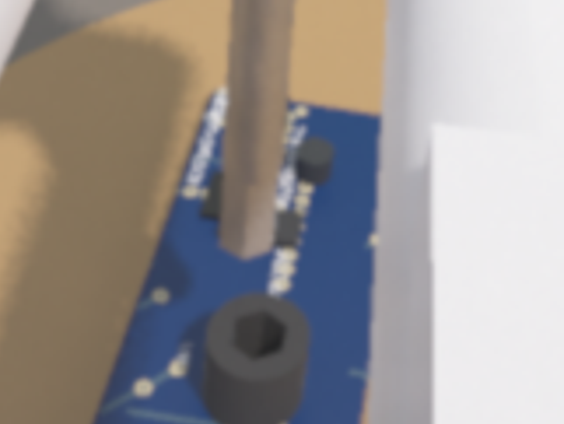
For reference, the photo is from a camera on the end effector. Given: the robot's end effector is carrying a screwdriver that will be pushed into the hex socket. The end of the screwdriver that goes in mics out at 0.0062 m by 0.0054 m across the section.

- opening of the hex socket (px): (258, 334)
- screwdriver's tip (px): (247, 239)
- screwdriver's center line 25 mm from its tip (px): (260, 42)
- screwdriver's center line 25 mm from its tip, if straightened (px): (266, 47)
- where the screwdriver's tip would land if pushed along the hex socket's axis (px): (237, 330)
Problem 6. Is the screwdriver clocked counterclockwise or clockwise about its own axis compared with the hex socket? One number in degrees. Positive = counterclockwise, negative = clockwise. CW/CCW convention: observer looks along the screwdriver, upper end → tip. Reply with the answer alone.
+5
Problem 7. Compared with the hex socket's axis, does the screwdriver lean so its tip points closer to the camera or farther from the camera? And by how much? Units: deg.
closer, 2°
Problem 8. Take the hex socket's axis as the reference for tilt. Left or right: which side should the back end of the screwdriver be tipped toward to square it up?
Right
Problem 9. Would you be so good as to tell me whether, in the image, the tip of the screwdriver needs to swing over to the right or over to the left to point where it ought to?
It needs to swing 2° over to the left.
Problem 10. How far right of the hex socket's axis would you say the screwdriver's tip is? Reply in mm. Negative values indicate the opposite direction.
-2.3
